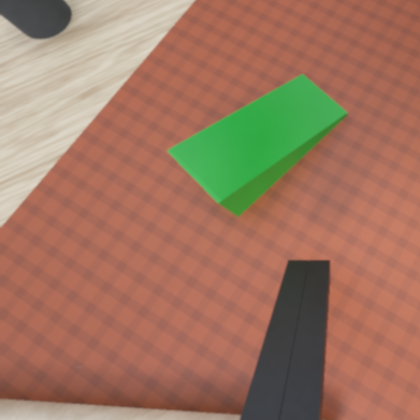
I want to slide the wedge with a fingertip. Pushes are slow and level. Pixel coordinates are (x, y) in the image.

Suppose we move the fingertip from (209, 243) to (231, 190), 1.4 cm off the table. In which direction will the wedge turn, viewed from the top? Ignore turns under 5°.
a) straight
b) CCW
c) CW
a
